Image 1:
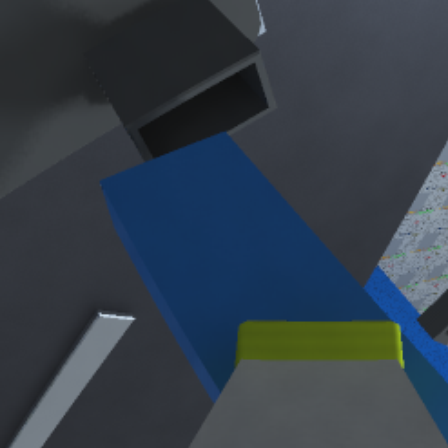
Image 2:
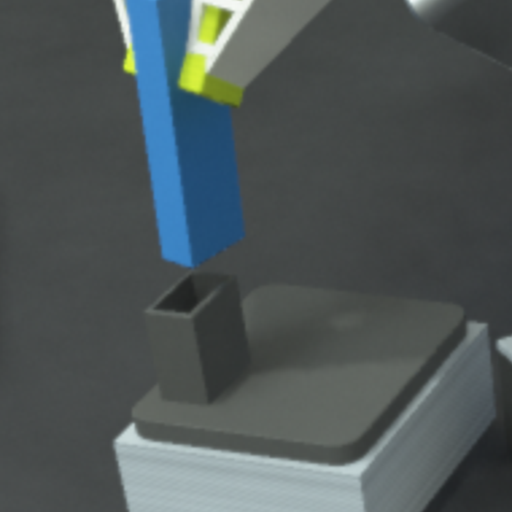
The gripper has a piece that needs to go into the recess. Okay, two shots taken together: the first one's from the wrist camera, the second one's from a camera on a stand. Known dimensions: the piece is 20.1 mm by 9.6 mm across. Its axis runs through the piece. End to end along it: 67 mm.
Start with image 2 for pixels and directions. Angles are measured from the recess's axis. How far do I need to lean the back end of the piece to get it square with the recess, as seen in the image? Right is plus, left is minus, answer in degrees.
-3°
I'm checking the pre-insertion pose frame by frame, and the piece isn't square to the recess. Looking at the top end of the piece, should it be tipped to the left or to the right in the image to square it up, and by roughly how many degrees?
To the left, about 3°
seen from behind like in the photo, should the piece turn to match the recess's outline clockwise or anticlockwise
anticlockwise
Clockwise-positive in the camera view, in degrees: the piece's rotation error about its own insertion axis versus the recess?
13°
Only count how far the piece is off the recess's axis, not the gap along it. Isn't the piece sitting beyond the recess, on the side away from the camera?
Yes
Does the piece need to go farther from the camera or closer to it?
Closer to the camera, by 8.8 mm.
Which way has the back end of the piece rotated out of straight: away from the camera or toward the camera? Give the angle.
Toward the camera, 3°
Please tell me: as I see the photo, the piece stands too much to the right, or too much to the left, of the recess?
Too much to the right
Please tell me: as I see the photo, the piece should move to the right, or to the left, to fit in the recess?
To the left
